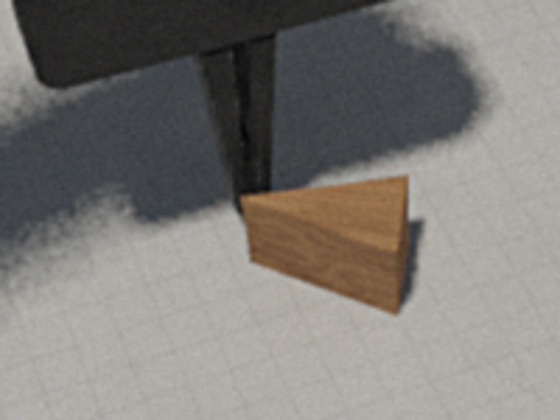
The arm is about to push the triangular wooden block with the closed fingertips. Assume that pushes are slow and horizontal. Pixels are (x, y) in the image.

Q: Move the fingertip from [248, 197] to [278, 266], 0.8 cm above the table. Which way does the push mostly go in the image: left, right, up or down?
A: down

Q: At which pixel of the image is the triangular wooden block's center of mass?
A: [350, 240]

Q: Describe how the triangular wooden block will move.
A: It slides, and turns counterclockwise by about 35° (seen from above).
